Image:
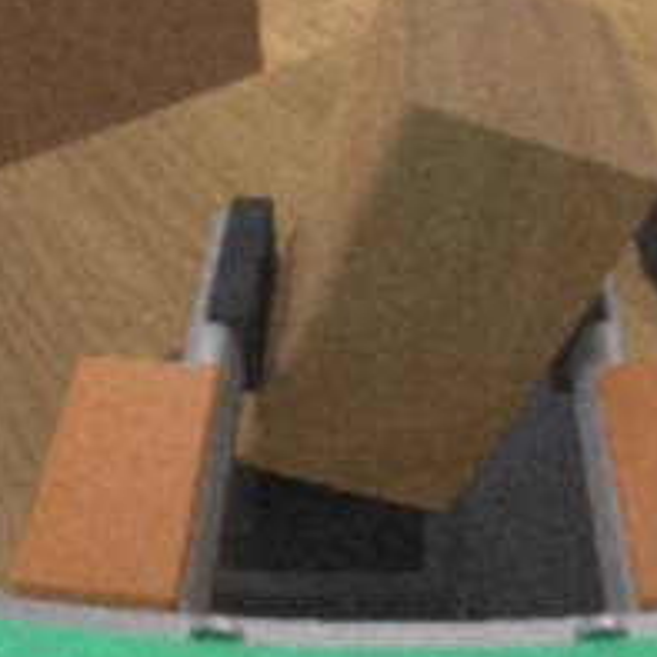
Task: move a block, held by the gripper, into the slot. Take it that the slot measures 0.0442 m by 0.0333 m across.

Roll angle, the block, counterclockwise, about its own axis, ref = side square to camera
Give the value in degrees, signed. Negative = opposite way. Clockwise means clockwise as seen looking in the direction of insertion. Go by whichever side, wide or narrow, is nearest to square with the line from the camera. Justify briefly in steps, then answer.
Across its bottom, its midline runs from x=249, y=353 to x=446, y=407
Square to the camera, that would run from x=258, y=333 to x=442, y=429
So it's rolled about 18° counterclockwise
Answer: +18

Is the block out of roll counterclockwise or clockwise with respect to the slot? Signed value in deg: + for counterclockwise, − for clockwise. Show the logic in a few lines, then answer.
Across its bottom, its midline runs from x=249, y=353 to x=446, y=407
Matched to the slot, that would run from x=249, y=355 to x=446, y=405
So it's rolled about 1° clockwise
Answer: -1

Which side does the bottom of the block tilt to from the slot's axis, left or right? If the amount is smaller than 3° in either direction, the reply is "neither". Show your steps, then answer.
Bottom at x=349, y=382
50 mm back along its center line: x=481, y=134
If it were straight, that would be at x=338, y=110
The difference has a component of 141.2 px right
At about 7.75 px/mm, that's 141.2 / 7.75 = 18.2 mm
Its upper end leans asin(18.2 / 50) = 21° that way, so its bottom points left
Answer: Left

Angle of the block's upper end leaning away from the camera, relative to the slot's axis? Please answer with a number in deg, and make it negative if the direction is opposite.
-2

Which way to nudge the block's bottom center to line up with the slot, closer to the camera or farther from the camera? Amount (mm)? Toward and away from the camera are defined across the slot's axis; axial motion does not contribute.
Farther, 3.0 mm

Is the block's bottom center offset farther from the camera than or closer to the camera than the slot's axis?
Closer
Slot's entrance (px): x=328, y=463
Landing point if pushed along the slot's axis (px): x=354, y=474
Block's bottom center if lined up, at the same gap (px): x=322, y=370
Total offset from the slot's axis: 5.2 mm
